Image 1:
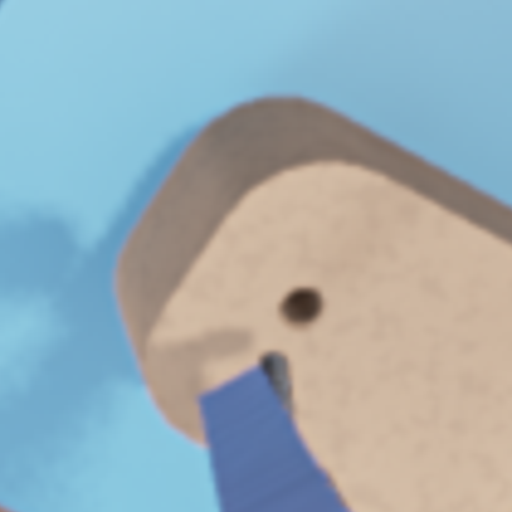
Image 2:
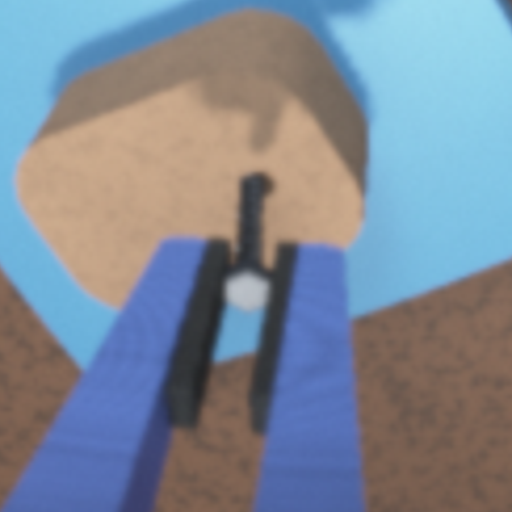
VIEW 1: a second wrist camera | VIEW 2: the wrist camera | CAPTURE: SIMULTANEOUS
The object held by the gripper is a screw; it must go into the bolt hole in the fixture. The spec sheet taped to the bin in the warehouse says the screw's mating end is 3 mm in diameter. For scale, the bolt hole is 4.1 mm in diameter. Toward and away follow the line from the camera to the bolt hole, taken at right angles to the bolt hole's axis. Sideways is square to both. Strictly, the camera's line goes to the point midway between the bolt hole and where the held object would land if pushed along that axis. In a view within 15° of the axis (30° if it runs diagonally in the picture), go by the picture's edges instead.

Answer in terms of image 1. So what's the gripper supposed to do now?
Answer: Swing the screw's tail end 8° to the right and 7° away from the viewer, pivoting on its leading end. Shift the screw 4.9 mm to the right. Then guide it straight in.
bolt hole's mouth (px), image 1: (303, 308)
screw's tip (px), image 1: (272, 364)
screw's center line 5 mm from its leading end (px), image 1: (275, 387)
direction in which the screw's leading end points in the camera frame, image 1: [0.18, -0.38, 0.91]
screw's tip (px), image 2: (251, 183)
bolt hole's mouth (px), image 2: (258, 186)
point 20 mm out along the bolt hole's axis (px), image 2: (236, 278)
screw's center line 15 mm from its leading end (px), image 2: (249, 239)
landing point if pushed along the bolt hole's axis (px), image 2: (258, 155)
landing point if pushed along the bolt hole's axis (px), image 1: (257, 332)
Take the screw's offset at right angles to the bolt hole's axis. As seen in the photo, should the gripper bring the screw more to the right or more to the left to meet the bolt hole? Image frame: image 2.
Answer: It should bring it more to the right.
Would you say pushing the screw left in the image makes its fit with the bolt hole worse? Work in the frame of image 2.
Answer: Yes
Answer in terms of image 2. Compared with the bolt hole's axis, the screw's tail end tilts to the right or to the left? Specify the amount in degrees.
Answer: 5° right
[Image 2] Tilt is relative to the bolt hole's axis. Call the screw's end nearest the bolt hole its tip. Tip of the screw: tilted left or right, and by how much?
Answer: Left by 5°
